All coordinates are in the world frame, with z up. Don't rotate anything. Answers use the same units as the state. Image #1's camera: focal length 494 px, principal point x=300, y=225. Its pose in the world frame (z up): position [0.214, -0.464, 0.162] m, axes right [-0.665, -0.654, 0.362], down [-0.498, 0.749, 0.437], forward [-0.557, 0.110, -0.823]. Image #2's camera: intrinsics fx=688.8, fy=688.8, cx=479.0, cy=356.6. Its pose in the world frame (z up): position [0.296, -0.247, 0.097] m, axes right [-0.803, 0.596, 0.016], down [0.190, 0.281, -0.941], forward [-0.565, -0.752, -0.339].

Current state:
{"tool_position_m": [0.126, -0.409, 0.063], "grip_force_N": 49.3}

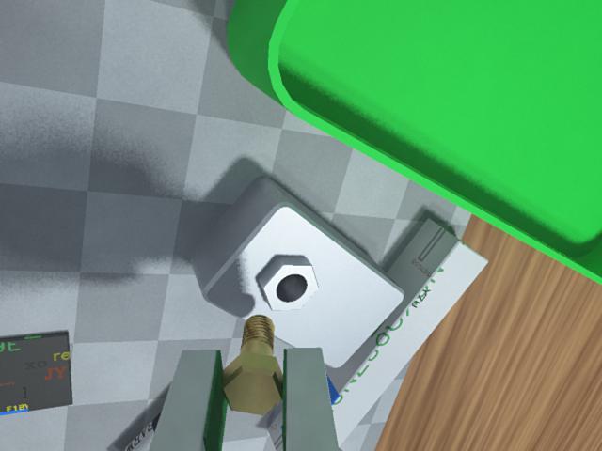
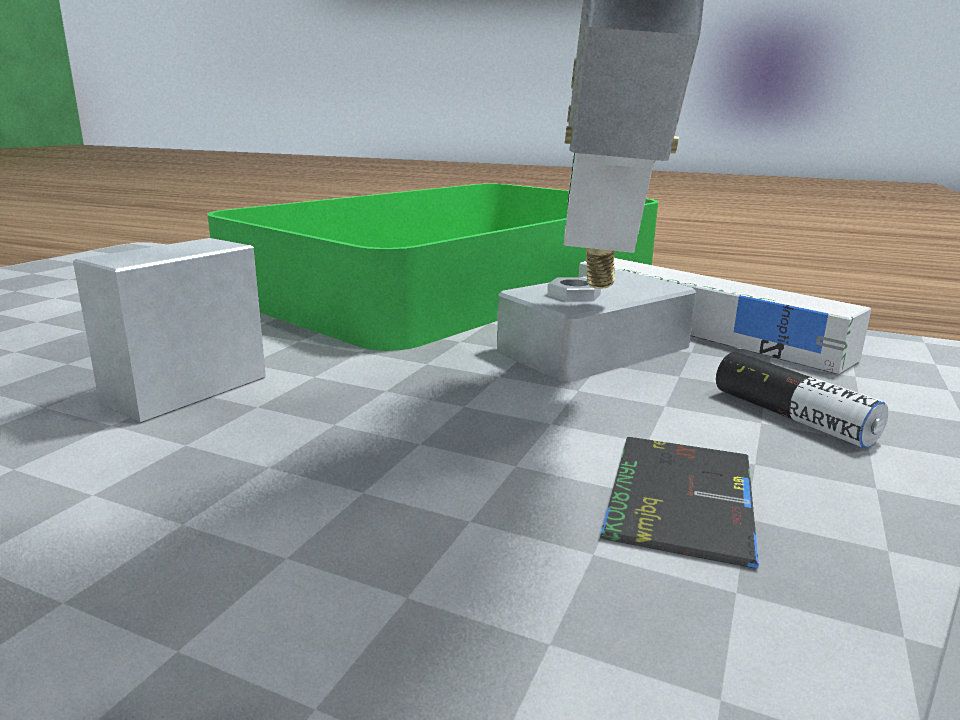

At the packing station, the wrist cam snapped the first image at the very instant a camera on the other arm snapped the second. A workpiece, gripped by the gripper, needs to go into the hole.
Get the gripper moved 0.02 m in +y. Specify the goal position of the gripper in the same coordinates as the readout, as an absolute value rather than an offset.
[0.126, -0.389, 0.063]
